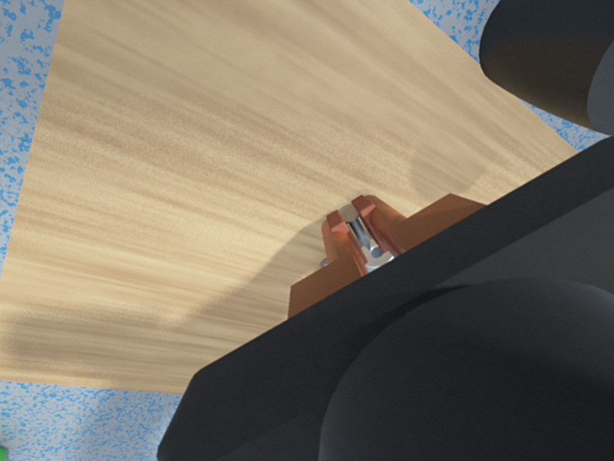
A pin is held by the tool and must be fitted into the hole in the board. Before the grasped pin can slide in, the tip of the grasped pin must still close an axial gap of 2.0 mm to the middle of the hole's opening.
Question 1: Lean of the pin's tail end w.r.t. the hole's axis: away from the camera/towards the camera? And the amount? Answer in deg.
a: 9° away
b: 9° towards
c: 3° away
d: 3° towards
d
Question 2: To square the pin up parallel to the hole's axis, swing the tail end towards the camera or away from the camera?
away
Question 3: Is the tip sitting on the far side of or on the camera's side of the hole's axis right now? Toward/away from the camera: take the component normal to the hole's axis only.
far side
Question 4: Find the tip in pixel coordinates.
(369, 249)
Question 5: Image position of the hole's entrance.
(376, 251)
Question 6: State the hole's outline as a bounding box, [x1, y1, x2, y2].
[370, 245, 383, 256]
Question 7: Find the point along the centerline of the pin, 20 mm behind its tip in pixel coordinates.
(356, 227)
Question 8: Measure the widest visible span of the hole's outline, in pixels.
14
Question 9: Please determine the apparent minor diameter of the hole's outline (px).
10
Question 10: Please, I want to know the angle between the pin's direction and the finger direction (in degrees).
59
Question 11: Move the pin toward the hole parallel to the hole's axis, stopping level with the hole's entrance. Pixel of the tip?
(371, 251)
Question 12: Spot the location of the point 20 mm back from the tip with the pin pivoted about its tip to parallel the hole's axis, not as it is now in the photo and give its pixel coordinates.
(355, 225)
